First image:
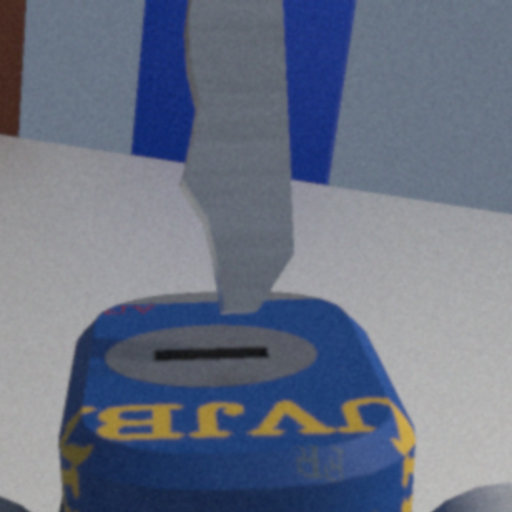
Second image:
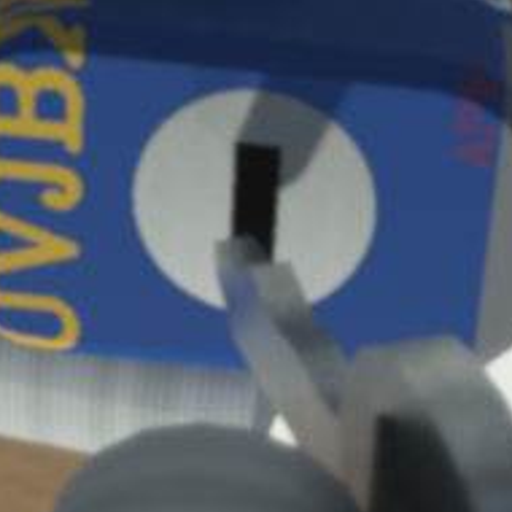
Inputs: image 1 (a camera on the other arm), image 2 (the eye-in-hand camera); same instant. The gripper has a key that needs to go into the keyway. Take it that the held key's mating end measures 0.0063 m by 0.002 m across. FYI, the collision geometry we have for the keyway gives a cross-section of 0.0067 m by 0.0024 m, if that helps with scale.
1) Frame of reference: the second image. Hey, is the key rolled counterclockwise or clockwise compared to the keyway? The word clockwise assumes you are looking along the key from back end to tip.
counterclockwise
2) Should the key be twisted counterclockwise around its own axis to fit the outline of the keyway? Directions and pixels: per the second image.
no
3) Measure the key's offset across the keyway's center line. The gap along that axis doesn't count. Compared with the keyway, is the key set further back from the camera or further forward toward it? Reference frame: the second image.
Further back
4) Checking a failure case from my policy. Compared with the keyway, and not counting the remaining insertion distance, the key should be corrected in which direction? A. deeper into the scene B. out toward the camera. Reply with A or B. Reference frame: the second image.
B
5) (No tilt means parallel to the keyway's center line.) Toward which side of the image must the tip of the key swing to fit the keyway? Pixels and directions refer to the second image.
Right
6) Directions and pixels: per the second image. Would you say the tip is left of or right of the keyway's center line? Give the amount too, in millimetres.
left, 0.6 mm
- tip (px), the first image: (239, 311)
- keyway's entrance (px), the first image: (210, 354)
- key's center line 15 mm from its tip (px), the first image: (224, 37)
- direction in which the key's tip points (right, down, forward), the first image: [0.06, 0.99, 0.12]
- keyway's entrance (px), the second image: (254, 204)
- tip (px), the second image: (233, 255)
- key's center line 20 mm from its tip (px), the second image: (355, 448)
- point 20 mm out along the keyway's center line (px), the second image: (222, 395)
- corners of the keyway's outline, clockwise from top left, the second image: (234, 140), (282, 145), (274, 266), (228, 261)
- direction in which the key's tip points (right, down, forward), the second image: [-0.35, -0.55, 0.76]
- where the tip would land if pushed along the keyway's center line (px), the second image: (237, 232)
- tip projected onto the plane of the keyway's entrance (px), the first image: (239, 357)
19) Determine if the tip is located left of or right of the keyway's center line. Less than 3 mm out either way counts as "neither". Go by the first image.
neither
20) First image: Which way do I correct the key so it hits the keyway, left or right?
left
